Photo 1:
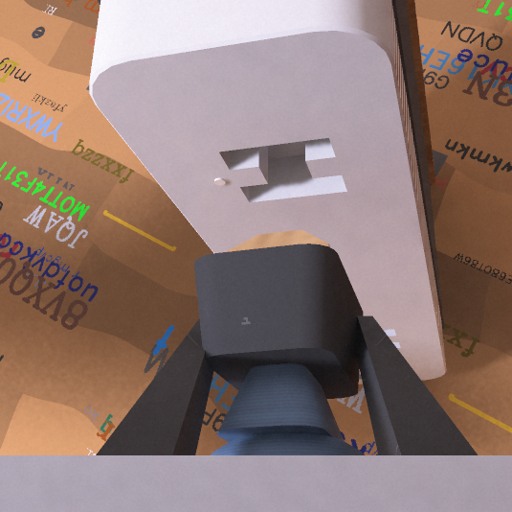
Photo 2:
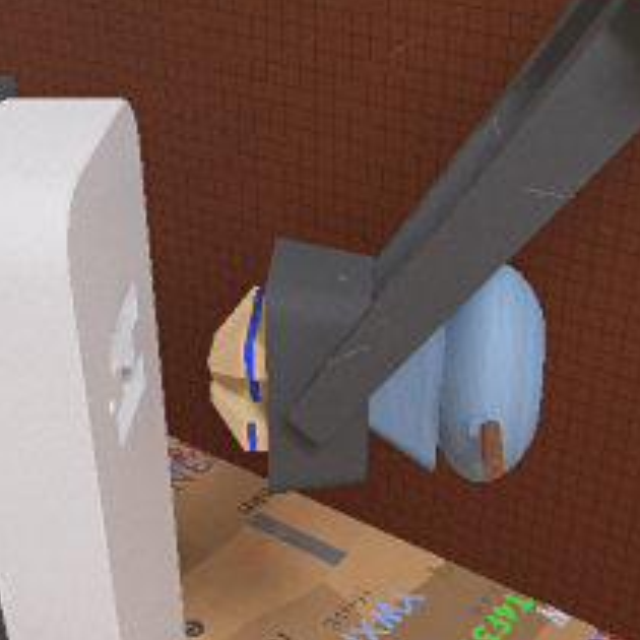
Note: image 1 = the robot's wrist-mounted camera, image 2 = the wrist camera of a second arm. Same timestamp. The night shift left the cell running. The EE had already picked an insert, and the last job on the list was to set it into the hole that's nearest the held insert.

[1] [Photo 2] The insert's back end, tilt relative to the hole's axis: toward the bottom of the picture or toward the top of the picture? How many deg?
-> 0°
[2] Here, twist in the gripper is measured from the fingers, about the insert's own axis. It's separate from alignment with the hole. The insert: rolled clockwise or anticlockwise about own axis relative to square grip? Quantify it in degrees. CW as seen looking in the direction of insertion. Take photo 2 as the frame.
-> 13° anticlockwise
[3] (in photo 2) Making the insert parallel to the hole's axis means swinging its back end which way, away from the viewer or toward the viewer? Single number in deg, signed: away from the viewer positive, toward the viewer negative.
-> -1
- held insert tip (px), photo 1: x=285, y=241
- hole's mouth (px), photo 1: x=286, y=172
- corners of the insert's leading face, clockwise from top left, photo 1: x=258, y=234, x=301, y=229, x=310, y=247, x=269, y=251
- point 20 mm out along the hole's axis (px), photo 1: x=286, y=279
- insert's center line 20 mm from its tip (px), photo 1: x=286, y=358
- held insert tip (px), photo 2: x=213, y=367
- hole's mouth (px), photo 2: x=127, y=363
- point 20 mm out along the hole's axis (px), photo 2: x=259, y=367
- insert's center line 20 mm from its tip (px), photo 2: x=348, y=370
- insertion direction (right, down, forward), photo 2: [-0.99, -0.04, 0.15]
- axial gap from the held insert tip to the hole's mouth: 13.1 mm
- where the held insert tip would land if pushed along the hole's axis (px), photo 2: x=127, y=364
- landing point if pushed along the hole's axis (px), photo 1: x=284, y=172
